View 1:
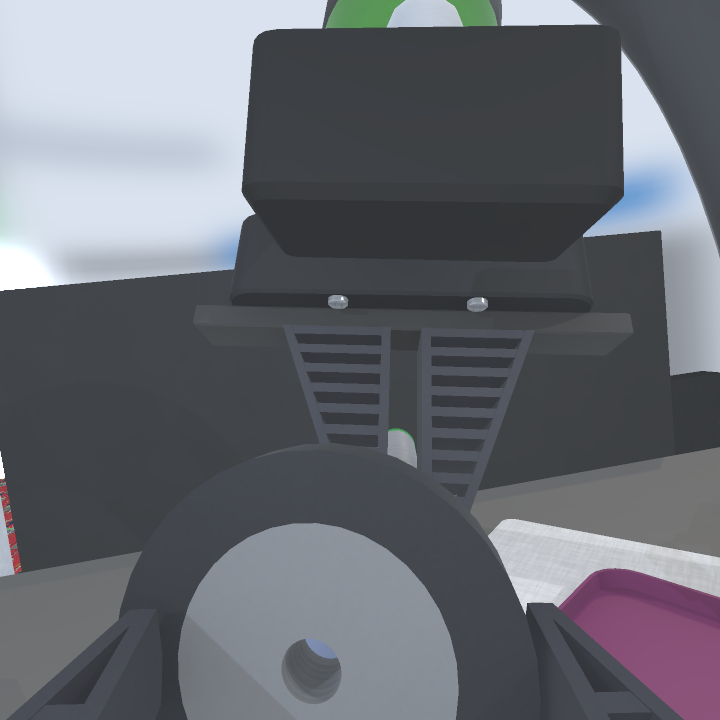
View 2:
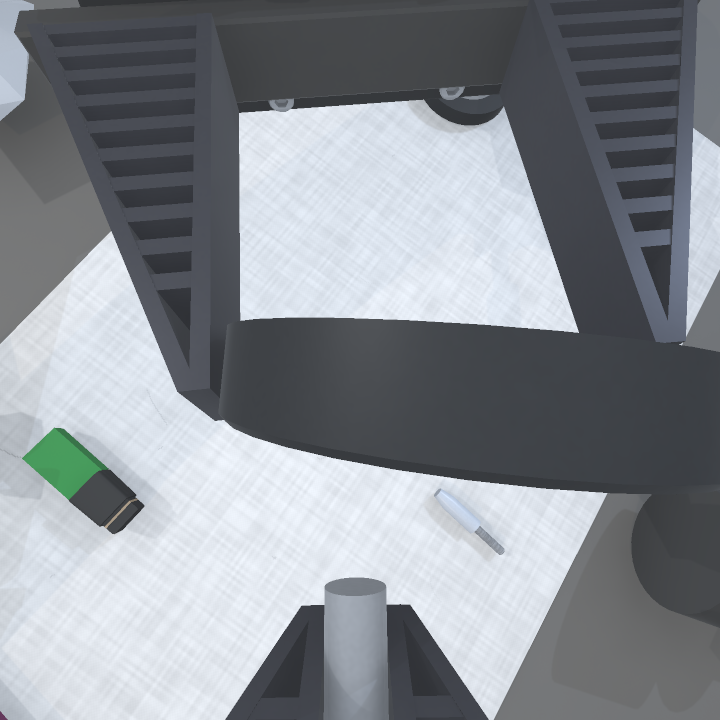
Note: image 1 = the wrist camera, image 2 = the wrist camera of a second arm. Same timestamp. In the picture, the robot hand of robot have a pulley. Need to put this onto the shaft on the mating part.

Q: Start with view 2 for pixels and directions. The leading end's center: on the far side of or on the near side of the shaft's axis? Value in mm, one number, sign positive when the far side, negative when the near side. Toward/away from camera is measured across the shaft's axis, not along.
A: -1.9
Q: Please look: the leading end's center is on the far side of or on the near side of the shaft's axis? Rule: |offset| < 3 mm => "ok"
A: ok
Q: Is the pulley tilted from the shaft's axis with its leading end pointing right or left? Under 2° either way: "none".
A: left
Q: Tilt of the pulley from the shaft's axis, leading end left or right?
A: left
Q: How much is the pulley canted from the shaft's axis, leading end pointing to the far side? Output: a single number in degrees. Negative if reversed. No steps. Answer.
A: 9
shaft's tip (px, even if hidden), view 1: (404, 582)
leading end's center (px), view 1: (328, 630)
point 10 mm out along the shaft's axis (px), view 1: (406, 617)
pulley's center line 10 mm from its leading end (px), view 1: (311, 670)
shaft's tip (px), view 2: (355, 586)
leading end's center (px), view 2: (451, 432)
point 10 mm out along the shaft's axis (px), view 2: (354, 501)
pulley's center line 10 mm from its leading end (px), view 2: (457, 352)
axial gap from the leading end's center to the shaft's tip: 18.6 mm
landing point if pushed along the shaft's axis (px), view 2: (459, 592)
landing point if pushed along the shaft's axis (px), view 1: (341, 563)
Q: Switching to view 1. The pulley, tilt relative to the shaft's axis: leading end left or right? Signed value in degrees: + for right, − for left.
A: 6
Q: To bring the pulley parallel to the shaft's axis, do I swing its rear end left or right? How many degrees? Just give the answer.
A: right, 6°
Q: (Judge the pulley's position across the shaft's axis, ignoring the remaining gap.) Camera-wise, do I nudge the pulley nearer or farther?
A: farther
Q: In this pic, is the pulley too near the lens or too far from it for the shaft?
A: Too near
